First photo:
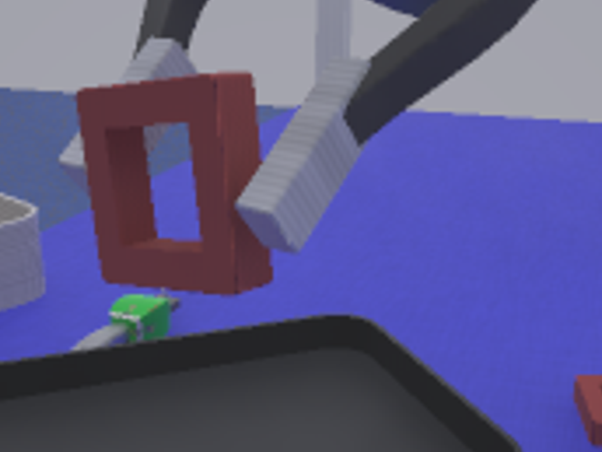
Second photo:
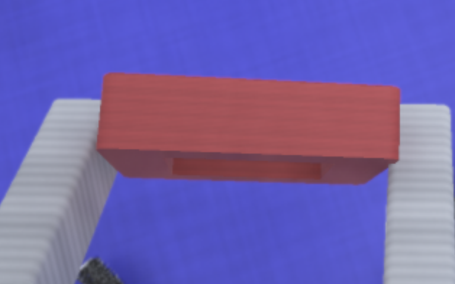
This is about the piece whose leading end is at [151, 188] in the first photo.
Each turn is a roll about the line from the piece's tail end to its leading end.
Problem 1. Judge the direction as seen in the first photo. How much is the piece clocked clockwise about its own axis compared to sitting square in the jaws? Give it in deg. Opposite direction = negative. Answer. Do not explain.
-10
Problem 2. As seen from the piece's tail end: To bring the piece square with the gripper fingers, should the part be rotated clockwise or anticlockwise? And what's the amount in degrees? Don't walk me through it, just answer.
10 deg anticlockwise
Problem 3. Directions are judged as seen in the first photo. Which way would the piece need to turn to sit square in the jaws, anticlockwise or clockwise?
Clockwise
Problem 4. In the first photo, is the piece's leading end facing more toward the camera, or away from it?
Toward
